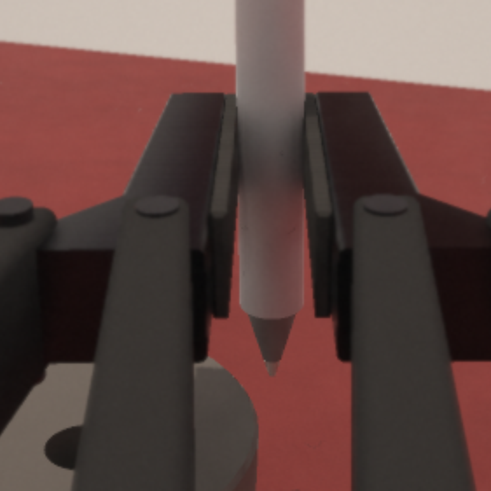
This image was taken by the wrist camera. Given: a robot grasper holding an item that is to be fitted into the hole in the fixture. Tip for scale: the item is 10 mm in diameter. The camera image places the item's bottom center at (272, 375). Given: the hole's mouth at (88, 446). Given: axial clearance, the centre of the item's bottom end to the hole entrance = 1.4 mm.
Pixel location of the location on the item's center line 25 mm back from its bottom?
(271, 230)

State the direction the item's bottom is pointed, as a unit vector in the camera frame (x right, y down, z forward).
[0.01, 0.96, 0.27]

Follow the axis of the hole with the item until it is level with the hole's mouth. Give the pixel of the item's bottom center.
(271, 383)

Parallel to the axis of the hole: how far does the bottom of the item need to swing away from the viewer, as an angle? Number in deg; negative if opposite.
-6

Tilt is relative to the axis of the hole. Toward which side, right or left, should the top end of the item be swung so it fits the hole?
right

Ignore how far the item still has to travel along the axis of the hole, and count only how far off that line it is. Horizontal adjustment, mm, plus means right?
-26.7 mm

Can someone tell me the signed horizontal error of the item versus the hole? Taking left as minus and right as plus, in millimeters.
+26.7 mm

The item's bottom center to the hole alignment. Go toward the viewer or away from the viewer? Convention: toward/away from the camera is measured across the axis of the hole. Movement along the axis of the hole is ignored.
toward

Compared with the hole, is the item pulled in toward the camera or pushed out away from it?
Pushed out
